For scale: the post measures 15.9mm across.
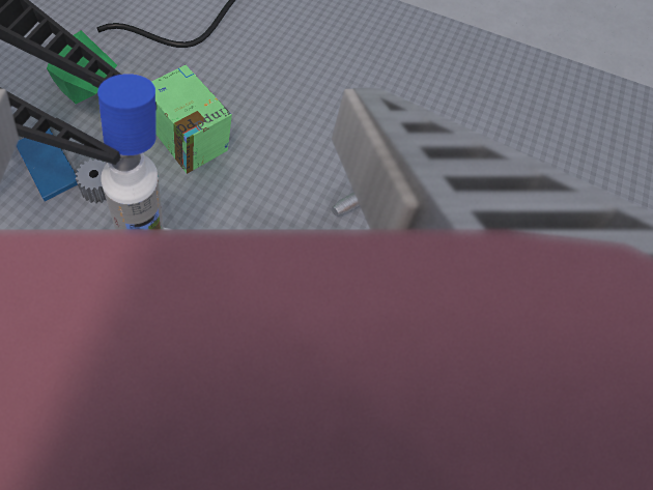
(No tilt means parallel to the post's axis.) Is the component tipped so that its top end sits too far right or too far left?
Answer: right
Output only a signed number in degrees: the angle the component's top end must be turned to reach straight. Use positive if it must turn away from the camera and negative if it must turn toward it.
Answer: -11
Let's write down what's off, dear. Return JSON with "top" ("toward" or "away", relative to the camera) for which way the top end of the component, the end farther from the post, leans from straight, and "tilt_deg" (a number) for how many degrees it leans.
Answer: {"top": "away", "tilt_deg": 11}
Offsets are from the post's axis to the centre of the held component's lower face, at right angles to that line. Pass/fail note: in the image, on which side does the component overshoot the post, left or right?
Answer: Right
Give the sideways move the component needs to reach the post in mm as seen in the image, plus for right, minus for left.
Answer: -3.3 mm
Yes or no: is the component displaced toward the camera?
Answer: No
